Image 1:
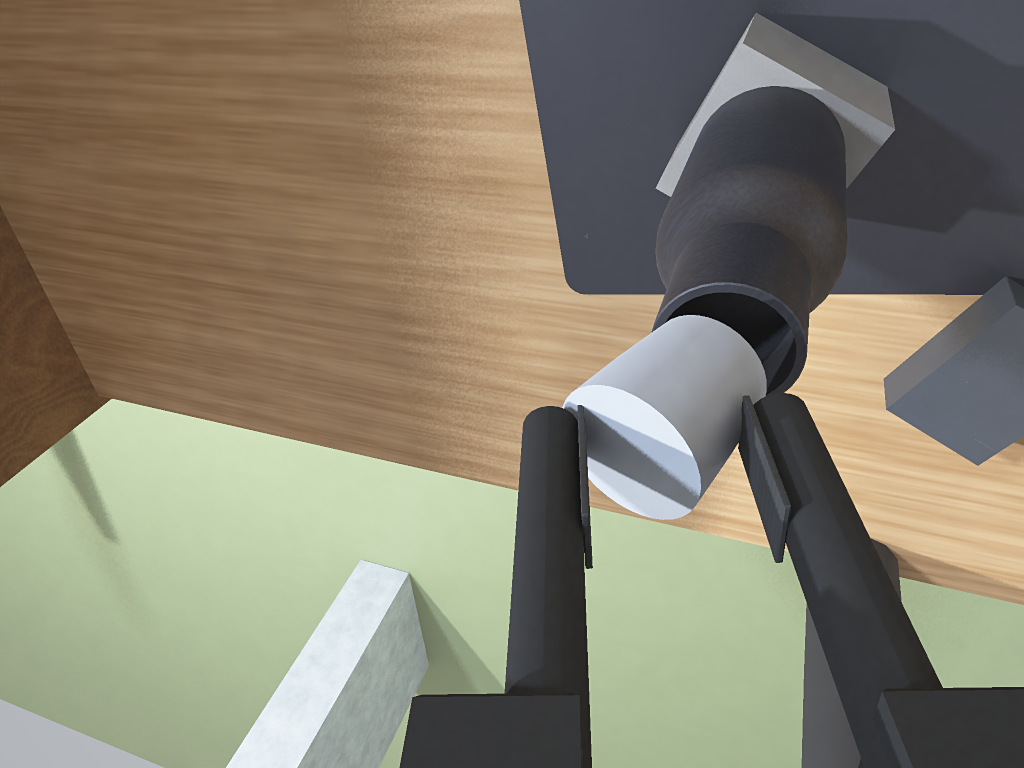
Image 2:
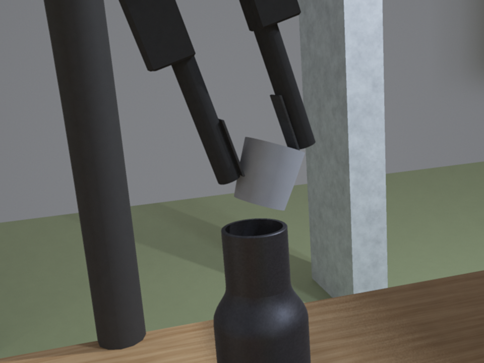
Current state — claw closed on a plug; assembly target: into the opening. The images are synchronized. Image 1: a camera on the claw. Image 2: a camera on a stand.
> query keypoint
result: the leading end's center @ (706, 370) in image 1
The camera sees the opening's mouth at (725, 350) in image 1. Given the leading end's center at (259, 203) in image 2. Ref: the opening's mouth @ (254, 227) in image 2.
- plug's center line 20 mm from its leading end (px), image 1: (662, 416)
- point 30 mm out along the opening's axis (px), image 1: (710, 423)
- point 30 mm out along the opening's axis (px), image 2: (250, 176)
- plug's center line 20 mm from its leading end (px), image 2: (268, 169)
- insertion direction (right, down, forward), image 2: [0.07, 0.98, 0.20]
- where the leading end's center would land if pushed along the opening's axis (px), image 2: (260, 228)
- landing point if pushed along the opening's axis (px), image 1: (714, 337)

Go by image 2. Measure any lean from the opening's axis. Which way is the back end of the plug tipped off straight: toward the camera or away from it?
The back end is tipped away from the camera.

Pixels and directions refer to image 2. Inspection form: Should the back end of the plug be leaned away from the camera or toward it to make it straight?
The back end should be leaned 9° toward the camera.

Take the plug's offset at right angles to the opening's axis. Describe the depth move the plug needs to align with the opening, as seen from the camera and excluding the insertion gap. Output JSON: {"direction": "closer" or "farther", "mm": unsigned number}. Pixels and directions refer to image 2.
{"direction": "farther", "mm": 2.6}

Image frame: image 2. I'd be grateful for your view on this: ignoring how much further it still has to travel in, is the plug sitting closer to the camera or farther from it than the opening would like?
closer

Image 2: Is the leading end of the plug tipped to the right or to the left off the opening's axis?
left

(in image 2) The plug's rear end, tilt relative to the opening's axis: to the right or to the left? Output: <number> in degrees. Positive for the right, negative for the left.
+19

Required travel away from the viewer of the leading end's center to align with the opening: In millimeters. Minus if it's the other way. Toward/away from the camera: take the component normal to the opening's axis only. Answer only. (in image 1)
+3.3
